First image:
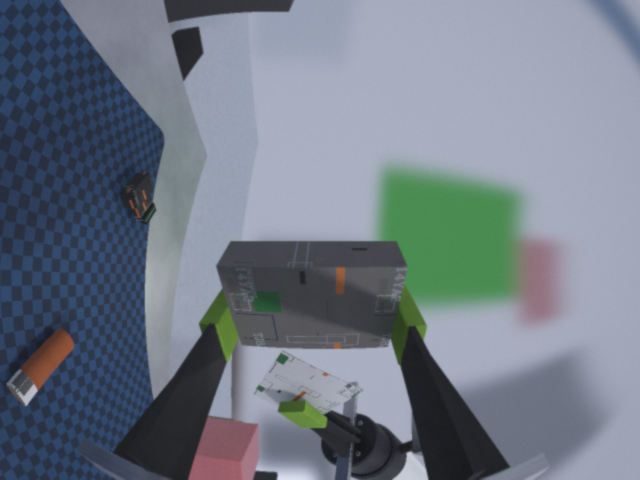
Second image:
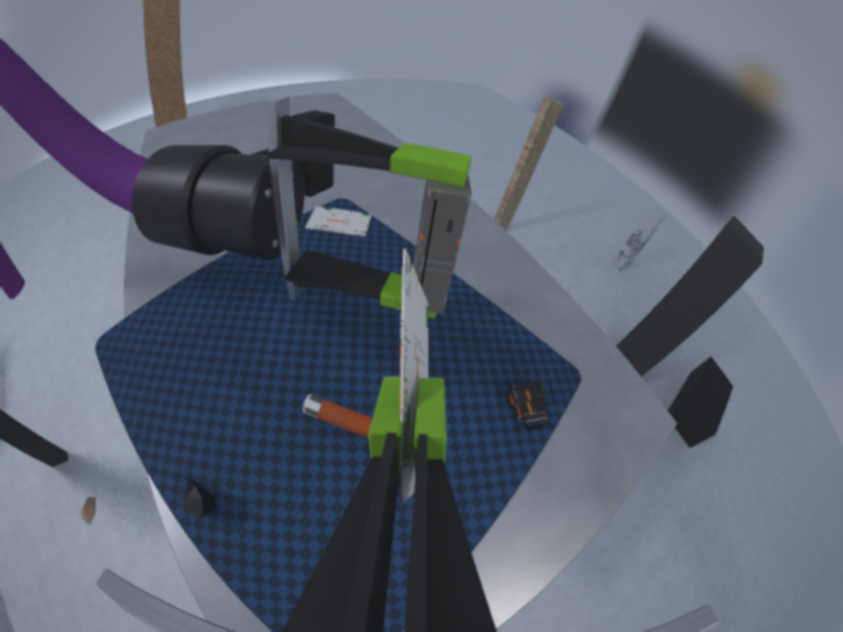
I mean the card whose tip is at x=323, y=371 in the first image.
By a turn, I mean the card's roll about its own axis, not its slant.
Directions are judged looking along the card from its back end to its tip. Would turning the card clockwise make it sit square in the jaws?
yes

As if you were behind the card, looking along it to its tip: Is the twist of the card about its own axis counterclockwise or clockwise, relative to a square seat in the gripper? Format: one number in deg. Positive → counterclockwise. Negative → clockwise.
8
